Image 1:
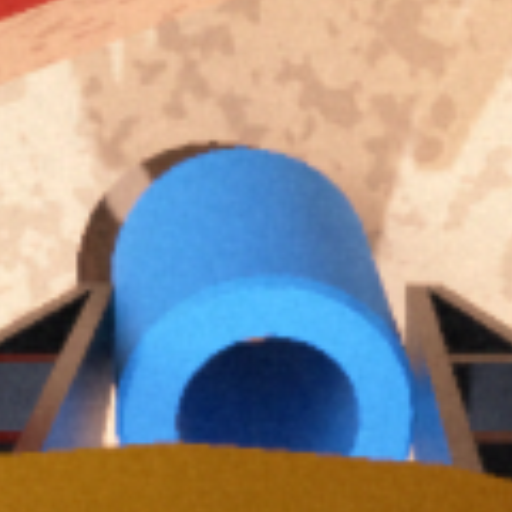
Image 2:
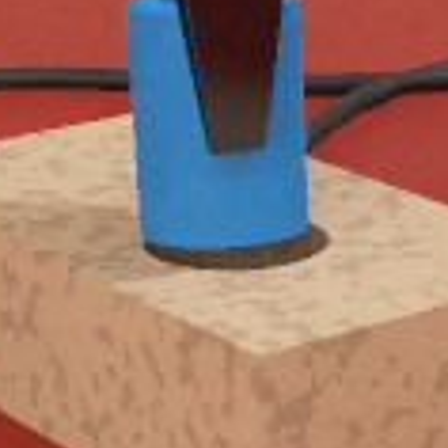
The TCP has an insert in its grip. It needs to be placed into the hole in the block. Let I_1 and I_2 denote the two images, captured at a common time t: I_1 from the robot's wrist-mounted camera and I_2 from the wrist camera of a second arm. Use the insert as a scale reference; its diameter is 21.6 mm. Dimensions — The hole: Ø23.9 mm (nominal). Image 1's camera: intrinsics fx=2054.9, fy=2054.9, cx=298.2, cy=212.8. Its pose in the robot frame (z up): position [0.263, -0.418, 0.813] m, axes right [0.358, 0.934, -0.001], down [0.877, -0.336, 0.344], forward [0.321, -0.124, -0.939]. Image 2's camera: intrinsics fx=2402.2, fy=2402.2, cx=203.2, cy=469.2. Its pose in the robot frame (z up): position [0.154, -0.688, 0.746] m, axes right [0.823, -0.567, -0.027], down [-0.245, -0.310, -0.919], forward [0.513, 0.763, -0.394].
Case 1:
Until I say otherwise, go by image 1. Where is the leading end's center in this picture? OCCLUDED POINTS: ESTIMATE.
[242, 270]
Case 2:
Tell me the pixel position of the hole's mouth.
[217, 275]
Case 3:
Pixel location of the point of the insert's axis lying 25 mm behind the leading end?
[263, 394]
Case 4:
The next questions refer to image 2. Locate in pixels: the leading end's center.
[224, 228]
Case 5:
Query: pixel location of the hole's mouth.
[236, 241]
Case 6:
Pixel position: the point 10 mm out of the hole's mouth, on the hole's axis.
[234, 165]
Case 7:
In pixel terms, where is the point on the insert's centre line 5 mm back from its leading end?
[222, 190]
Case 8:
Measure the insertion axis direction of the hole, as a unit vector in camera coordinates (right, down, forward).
[0.03, 0.92, 0.39]
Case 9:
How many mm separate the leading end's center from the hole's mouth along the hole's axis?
1.1 mm
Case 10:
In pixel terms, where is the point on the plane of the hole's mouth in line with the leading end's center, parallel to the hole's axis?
[224, 236]
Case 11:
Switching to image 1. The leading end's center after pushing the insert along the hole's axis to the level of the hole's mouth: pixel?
[242, 265]
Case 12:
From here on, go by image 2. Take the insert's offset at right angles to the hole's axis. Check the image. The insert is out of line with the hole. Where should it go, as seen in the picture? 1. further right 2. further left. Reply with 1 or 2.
1
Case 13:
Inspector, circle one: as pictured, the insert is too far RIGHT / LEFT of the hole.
Left
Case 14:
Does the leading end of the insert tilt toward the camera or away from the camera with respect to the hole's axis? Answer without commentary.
toward
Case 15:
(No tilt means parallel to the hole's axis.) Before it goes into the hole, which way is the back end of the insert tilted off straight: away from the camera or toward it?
The back end is tilted 5° away from the camera.
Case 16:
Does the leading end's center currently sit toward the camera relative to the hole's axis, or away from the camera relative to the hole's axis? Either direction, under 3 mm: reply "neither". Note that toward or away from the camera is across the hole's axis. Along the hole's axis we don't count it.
neither
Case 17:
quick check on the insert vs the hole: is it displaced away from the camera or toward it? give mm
away from the camera, 1.8 mm
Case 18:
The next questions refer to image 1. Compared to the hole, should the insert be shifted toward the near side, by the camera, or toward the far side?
Toward the far side, 1.1 mm.
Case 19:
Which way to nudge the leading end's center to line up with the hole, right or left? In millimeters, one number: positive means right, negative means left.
-2.0
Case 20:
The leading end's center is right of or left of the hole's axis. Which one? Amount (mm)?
right, 2.0 mm
